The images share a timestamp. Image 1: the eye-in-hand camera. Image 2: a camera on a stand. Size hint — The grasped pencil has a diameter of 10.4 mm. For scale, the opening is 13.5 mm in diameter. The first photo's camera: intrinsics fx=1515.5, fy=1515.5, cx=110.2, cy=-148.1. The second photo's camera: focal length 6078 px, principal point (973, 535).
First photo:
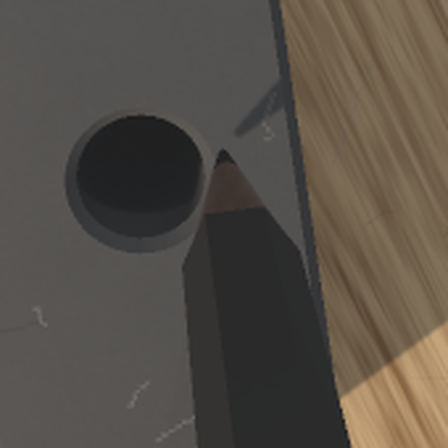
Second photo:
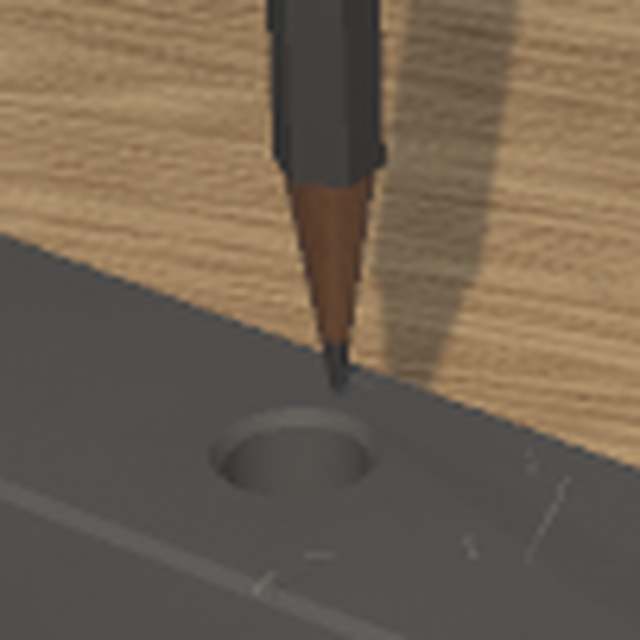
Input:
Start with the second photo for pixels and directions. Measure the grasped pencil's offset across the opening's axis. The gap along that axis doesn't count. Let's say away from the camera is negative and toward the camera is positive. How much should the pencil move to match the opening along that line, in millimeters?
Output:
+8.2 mm
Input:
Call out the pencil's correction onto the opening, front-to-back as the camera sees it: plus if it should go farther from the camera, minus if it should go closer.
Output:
-8.2 mm
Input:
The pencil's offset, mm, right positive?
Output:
4.1 mm
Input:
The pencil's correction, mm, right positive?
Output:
-4.1 mm
